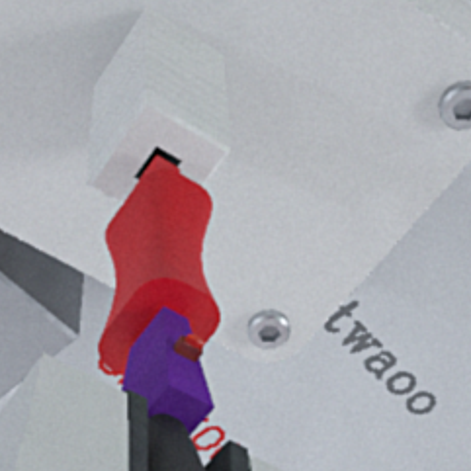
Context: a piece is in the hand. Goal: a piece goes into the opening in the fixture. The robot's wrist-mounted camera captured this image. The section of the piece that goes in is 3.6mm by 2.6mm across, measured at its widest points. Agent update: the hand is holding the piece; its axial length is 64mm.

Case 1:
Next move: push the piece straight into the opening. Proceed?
Yes. It's lined up and straight, so push it straight in.

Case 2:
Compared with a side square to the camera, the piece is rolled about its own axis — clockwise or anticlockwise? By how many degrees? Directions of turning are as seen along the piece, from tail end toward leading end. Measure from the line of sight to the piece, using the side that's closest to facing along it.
clockwise, 33.1 degrees
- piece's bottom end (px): (158, 176)
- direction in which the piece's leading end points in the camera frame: [0.00, -0.64, 0.77]
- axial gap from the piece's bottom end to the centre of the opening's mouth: 1 mm
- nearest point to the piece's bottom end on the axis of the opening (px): (158, 176)
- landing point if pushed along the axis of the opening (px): (158, 168)
